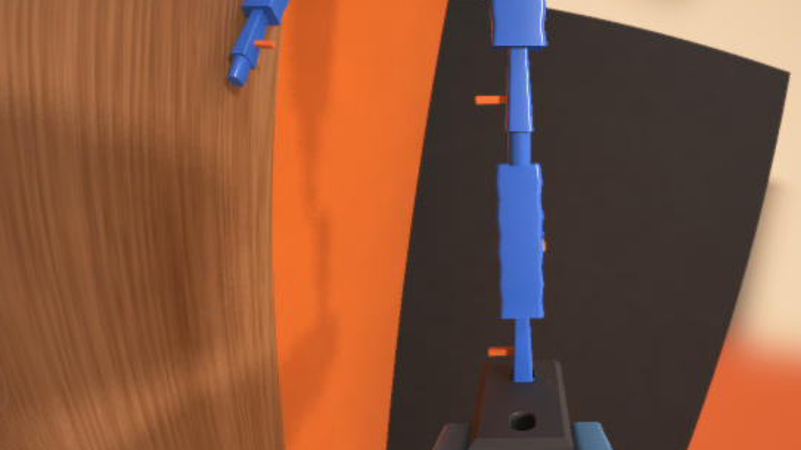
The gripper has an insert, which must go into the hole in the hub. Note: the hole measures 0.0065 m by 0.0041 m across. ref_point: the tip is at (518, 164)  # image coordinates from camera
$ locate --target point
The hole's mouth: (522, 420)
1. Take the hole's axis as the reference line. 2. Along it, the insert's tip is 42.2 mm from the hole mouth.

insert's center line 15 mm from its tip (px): (517, 71)
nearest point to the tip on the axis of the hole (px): (517, 165)
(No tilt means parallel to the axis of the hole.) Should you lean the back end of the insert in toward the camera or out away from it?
away
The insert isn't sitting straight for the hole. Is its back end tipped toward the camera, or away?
Toward
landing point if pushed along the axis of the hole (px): (523, 403)
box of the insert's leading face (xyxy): [507, 162, 530, 166]
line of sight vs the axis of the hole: 62 degrees
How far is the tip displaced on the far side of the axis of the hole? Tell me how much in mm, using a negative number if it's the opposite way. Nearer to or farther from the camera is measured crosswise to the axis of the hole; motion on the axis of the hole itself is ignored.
7
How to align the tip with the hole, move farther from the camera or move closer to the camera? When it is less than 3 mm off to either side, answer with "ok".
closer
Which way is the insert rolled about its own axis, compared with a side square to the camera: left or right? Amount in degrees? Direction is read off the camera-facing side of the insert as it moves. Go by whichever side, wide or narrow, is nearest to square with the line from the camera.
4 degrees right
